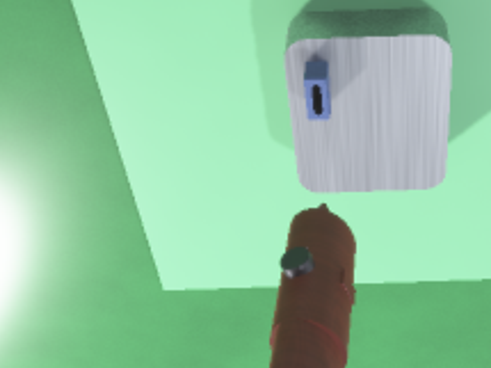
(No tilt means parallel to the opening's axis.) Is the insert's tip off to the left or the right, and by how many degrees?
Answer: The right, 3°
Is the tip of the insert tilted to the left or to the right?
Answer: The tip is tilted to the right.
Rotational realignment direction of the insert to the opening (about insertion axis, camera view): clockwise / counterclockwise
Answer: clockwise
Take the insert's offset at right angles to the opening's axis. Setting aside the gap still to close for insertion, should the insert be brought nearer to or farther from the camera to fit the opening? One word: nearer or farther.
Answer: farther
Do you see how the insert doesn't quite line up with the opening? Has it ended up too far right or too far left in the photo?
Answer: It's ended up too far right.
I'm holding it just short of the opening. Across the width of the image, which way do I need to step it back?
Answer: To the left.
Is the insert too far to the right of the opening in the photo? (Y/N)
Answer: Y
